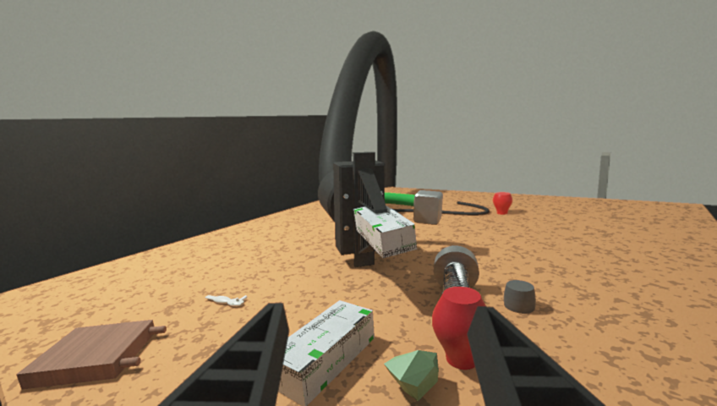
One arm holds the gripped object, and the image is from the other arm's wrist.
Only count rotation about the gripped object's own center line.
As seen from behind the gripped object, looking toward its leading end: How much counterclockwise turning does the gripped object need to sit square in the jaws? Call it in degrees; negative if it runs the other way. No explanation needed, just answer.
8
